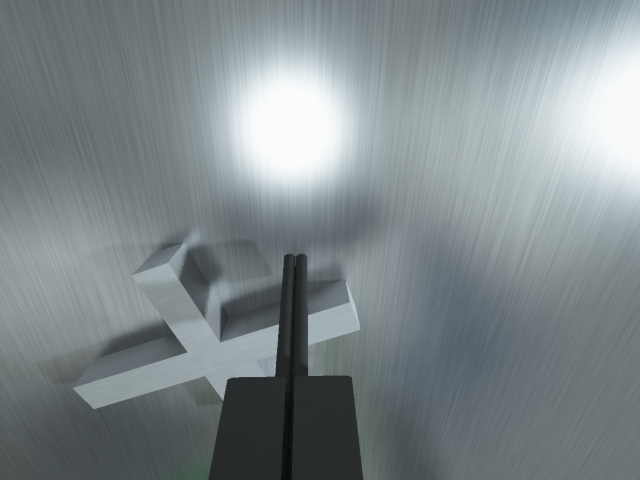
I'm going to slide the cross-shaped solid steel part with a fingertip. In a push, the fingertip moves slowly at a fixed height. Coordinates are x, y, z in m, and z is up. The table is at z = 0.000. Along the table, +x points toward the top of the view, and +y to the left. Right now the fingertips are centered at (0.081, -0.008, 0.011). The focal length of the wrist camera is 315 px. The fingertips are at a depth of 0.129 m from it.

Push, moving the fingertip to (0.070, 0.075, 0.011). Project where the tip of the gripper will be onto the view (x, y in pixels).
(96, 296)

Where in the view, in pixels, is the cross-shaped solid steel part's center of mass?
(217, 345)

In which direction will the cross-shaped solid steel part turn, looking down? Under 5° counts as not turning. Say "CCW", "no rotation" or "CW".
CCW

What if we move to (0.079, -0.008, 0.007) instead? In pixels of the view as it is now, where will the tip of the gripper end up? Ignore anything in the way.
(296, 268)
